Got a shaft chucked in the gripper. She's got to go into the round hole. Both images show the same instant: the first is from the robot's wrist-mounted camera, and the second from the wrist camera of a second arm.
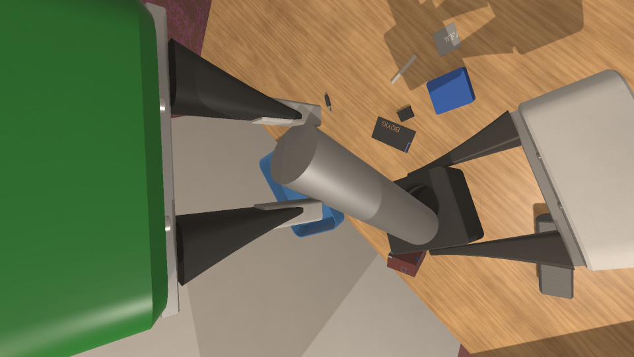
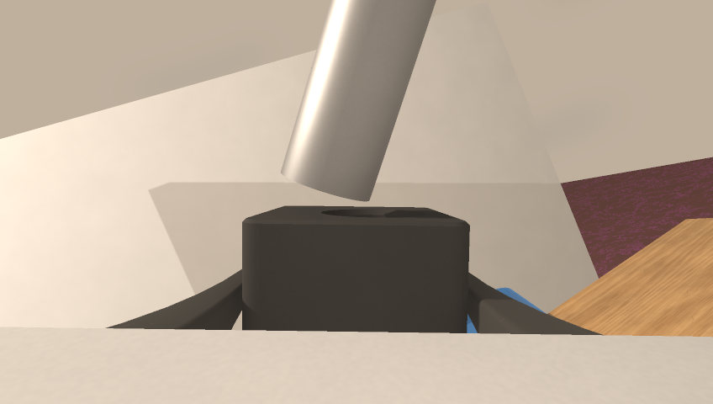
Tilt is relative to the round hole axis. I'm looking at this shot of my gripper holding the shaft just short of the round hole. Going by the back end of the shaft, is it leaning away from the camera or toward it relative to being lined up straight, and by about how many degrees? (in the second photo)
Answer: Toward the camera, 6°

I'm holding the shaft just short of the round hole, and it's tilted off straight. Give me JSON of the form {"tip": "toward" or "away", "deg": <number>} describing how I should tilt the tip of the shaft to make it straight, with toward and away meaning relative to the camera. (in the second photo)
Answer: {"tip": "toward", "deg": 6}

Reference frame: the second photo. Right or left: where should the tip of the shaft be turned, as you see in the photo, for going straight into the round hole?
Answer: right

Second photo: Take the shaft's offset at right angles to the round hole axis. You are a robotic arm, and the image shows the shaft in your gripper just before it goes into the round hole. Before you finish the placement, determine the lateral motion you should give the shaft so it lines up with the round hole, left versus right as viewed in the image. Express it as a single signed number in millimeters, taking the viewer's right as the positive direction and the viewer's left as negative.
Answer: +16.6 mm

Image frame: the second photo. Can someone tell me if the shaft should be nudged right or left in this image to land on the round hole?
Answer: It should be nudged right.

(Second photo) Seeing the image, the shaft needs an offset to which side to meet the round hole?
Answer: The right
